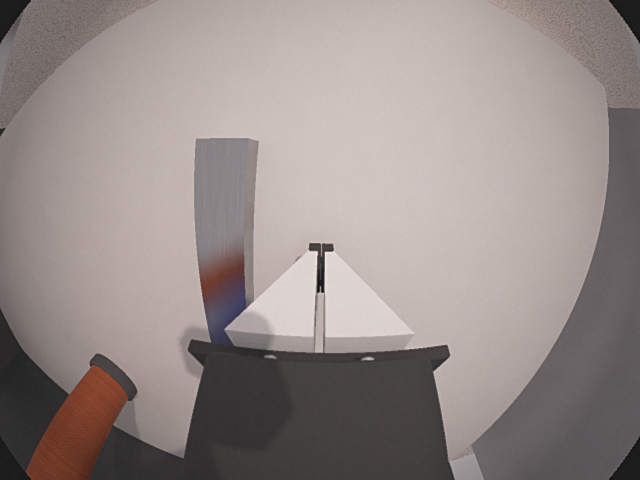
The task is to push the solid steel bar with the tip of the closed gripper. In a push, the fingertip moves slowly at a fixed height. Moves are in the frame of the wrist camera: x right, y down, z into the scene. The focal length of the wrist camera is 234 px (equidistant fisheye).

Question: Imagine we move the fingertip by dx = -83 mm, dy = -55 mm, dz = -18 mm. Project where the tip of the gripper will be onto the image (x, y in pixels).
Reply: (181, 162)

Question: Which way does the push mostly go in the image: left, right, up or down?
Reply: left

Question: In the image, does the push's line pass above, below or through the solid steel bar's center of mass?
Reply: Above it

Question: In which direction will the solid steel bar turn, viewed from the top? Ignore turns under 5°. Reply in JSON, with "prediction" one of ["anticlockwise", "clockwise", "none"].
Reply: {"prediction": "anticlockwise"}

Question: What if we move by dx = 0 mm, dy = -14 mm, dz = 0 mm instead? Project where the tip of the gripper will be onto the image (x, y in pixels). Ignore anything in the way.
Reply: (321, 231)

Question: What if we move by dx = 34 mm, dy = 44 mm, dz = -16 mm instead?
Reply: (381, 336)
